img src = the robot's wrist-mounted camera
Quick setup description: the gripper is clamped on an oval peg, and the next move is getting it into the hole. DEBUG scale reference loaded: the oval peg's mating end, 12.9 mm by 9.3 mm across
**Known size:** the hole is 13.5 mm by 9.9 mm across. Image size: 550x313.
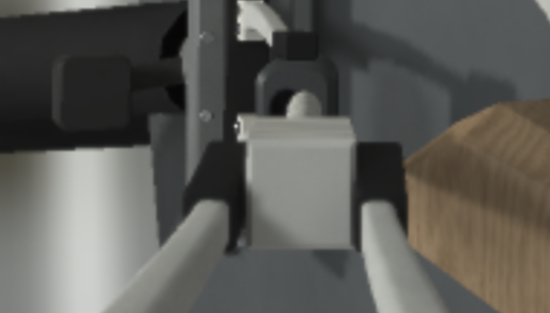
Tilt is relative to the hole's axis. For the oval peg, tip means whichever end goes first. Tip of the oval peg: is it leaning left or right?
Left.
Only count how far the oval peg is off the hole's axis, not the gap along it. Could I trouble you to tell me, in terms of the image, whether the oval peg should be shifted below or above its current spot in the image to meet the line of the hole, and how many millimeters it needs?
Below, 2.9 mm
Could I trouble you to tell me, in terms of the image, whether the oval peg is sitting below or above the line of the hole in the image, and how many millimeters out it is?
Above, 2.9 mm
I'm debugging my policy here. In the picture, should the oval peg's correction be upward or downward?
Downward
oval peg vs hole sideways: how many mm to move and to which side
7.4 mm, left
